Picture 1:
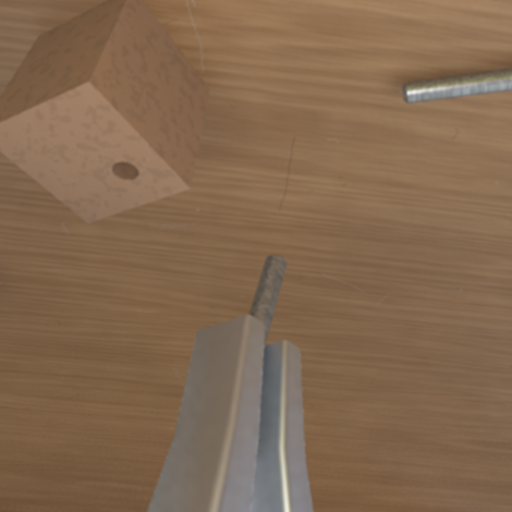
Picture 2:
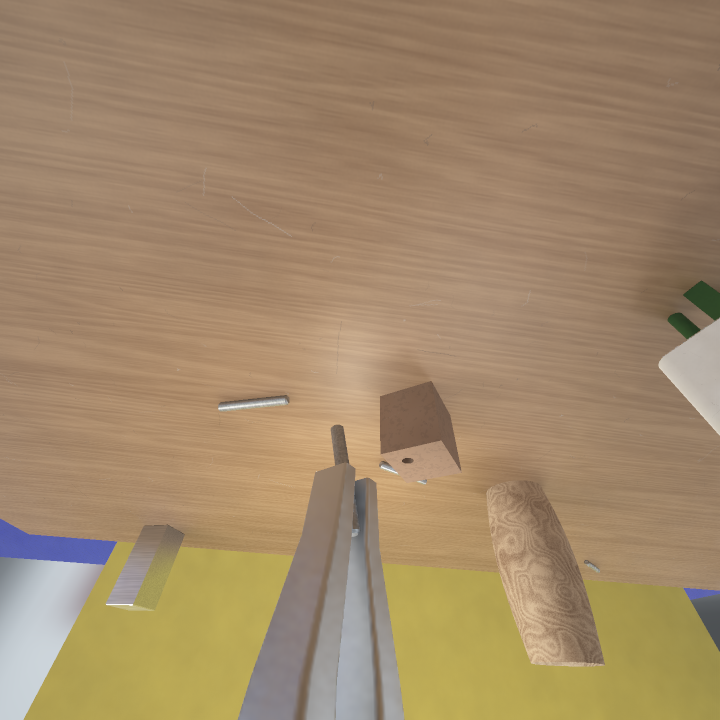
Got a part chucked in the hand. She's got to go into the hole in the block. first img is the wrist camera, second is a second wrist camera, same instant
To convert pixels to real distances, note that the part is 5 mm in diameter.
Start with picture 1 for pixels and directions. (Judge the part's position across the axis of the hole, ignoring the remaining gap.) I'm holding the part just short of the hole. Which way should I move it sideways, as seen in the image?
Left.
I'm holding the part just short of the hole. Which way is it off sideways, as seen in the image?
Right.
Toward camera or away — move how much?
20.9 mm toward the camera.
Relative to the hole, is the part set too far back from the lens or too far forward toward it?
Too far back from the lens, 20.9 mm.
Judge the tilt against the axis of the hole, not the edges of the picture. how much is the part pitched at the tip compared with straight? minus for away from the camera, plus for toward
+3°
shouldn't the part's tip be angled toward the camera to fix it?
no
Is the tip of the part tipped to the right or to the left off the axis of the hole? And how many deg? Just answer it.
Right, 12°
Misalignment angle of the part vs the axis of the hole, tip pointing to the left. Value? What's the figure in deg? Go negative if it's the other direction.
-12
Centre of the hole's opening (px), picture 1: (125, 171)
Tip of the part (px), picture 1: (277, 258)
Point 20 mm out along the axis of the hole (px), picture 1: (97, 258)
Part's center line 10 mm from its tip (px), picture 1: (265, 297)
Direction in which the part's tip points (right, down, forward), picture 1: [0.25, -0.68, 0.69]
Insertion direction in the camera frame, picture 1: [0.04, -0.70, 0.72]
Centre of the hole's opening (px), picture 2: (407, 460)
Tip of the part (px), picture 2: (336, 427)
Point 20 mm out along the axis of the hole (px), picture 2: (411, 507)
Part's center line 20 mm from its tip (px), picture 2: (343, 476)
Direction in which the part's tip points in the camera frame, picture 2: [-0.17, -0.68, 0.71]
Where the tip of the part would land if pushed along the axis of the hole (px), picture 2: (337, 423)
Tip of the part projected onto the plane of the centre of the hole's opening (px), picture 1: (277, 253)
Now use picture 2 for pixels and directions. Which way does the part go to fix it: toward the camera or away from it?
Away from the camera, 27.6 mm.
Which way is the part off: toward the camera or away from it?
Toward the camera, 27.6 mm.
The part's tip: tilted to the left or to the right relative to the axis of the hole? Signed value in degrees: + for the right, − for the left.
-12
